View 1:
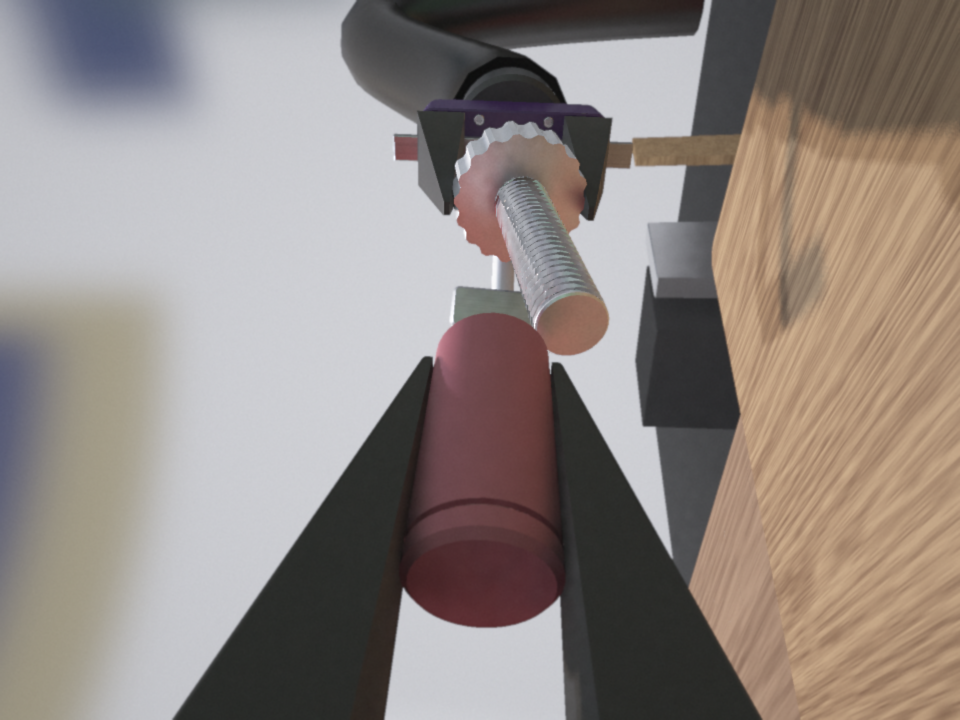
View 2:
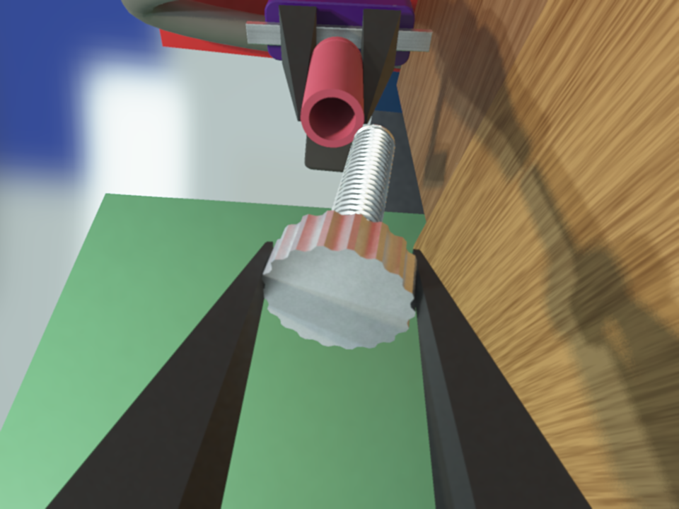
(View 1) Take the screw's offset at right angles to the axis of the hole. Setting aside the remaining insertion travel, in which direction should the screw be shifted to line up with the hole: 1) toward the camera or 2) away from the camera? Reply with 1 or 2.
2
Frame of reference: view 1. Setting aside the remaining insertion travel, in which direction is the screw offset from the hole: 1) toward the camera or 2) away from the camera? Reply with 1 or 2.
1
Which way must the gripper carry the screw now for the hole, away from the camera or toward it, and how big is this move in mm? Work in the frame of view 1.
Away from the camera, 6.5 mm.
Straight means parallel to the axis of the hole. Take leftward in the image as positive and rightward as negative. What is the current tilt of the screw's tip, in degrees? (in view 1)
-9°
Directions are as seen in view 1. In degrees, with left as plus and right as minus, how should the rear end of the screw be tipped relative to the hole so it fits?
-9°
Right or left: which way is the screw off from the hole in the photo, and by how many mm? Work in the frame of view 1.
Right, 20.6 mm
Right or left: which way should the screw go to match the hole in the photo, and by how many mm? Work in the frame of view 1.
Left, 20.6 mm
